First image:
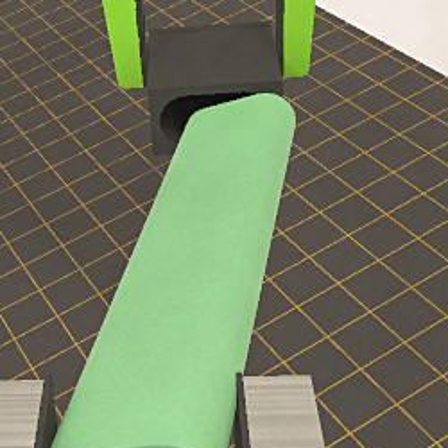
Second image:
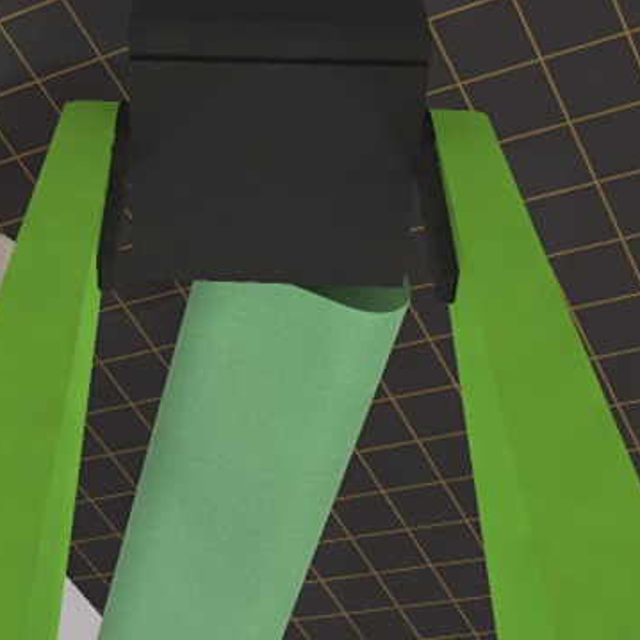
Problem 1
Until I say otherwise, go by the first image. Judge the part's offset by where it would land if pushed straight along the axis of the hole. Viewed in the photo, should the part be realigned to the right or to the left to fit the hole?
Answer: Left
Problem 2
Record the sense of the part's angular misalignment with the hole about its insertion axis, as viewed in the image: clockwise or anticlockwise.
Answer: anticlockwise
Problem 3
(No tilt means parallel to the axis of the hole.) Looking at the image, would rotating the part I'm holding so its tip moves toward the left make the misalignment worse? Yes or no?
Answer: No
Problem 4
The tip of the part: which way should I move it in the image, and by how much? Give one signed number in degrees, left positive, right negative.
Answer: 12°
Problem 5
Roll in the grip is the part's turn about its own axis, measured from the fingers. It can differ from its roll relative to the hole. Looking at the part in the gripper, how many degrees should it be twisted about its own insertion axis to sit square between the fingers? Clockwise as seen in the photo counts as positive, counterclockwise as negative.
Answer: 20°
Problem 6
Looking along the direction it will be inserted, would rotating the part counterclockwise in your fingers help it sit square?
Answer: No
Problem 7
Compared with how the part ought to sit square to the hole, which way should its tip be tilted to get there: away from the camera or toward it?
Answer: Toward it
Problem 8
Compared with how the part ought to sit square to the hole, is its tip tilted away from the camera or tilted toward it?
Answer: Away from the camera
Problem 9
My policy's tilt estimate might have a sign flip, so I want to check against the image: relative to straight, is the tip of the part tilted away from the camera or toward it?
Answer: The tip is tilted away from the camera.
